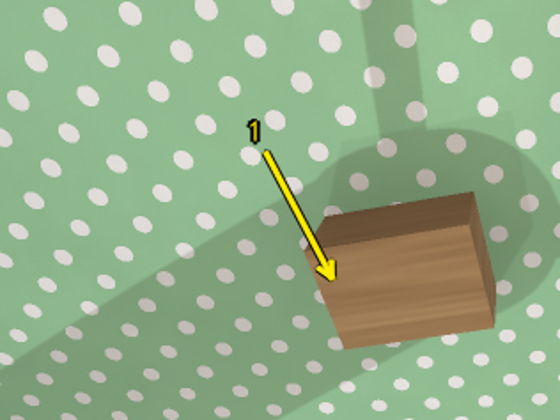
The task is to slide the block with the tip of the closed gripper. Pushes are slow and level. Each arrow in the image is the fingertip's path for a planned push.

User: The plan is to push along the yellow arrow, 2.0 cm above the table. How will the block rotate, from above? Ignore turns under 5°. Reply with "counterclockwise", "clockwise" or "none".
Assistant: counterclockwise
